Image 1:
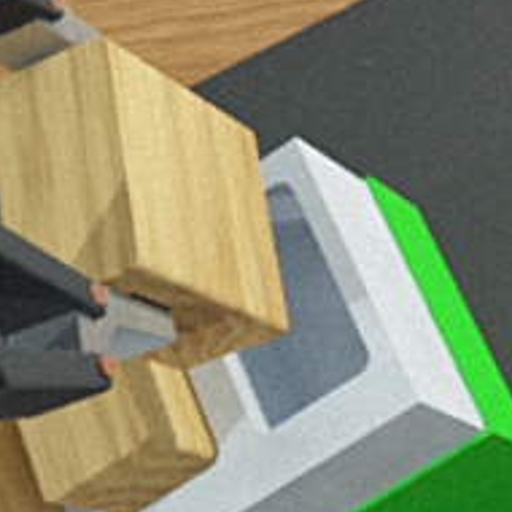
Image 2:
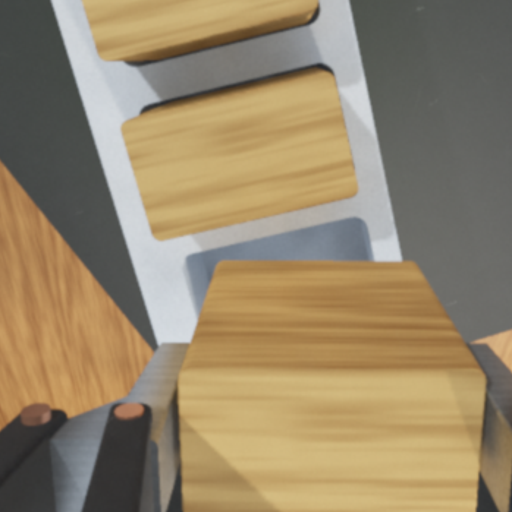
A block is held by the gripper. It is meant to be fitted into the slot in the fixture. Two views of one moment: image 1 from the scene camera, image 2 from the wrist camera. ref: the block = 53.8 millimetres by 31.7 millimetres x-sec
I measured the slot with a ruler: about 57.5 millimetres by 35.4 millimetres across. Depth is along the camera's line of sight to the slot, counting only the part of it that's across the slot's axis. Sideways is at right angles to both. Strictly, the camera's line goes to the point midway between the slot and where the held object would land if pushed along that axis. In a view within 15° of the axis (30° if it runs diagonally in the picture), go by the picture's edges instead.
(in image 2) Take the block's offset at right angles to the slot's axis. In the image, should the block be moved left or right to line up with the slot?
Left
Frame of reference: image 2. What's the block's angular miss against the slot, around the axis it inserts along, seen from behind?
13.5 degrees clockwise
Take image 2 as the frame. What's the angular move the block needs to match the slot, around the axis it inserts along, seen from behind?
13.5 degrees counterclockwise
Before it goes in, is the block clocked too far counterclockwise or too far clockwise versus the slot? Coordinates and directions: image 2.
clockwise
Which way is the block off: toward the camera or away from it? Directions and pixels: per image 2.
Toward the camera, 0.7 mm.
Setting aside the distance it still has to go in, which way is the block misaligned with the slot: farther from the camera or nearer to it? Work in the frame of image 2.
Nearer
